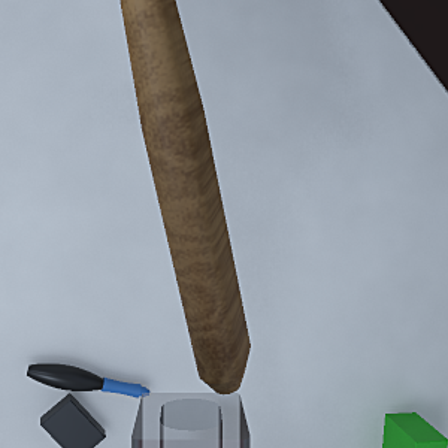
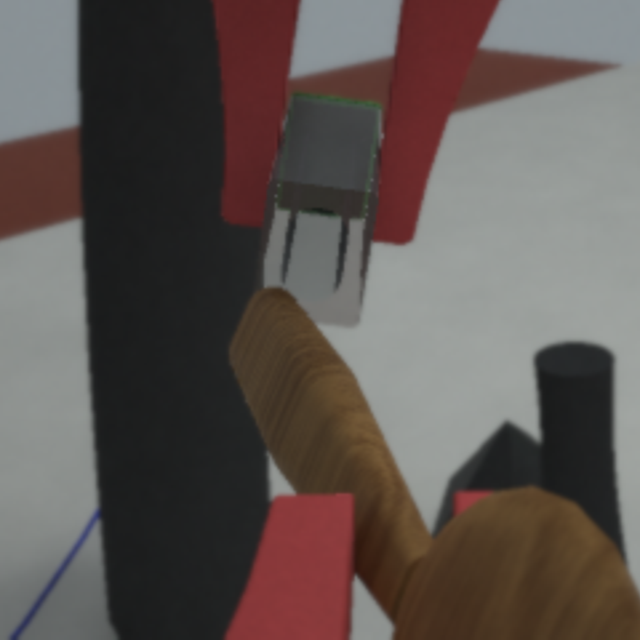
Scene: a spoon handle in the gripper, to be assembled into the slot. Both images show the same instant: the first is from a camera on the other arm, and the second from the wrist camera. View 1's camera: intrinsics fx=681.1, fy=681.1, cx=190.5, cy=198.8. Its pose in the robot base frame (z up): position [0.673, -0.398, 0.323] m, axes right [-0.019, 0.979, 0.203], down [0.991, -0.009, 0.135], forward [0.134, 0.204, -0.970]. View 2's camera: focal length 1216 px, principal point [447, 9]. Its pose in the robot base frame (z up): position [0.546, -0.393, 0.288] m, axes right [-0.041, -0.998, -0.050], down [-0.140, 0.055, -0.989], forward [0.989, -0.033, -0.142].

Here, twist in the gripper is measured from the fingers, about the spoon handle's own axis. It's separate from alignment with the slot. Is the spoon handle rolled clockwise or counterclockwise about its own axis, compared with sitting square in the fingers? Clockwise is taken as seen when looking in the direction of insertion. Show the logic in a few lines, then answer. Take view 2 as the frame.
Across its leading end, its midline runs from [248, 351] to [270, 300]
Square in the fingers, that would run from [259, 353] to [259, 298]
So it's rolled about 24° clockwise
Answer: clockwise
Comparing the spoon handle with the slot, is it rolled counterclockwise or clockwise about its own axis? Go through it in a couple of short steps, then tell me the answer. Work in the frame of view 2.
Across its leading end, its midline runs from [248, 351] to [270, 300]
Matched to the slot, that would run from [256, 353] to [262, 298]
So it's rolled about 18° clockwise
Answer: clockwise
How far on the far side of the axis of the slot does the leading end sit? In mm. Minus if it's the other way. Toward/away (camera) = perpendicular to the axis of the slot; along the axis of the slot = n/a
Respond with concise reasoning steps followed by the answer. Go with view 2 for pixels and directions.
View 2: leading end at [259, 325], slot at [314, 255]
View 1: leading end at [229, 379], slot at [190, 413]
Let g be the gap along the axis, d the offset away from view 2's camera, and s the offset to the right in view 2
s ≈ -6.1 mm
In view 2 it looks 11.1 mm out along the axis: 0.46 g + 0.89 d + 0.03 s = 11.1
In view 1 it looks 5.4 mm out along the axis: 0.95 g + 0.3 d + 0.01 s = 5.4
Solving: g = 2.1 mm, d = 11.6 mm
Answer: 11.6
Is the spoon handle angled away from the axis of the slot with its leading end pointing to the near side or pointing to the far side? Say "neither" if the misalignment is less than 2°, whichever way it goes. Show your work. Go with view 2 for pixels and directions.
Leading end at [259, 325]
50 mm back along its center line: [321, 430]
If it were straight, that would be at [208, 566]
The difference has a component of 128.0 px to the near side
At about 7.89 px/mm, that's 128.0 / 7.89 = 16.2 mm
Its rear end leans asin(16.2 / 50) = 19° that way, so its leading end points to the far side
Answer: far side
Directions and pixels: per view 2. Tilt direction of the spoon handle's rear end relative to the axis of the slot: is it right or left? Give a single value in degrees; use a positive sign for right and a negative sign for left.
11
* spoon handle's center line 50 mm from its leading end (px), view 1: [166, 87]
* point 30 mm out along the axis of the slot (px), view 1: [190, 214]
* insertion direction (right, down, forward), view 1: [0.00, 1.00, 0.00]
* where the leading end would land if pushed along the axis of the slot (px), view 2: [261, 318]
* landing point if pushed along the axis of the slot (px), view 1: [229, 391]
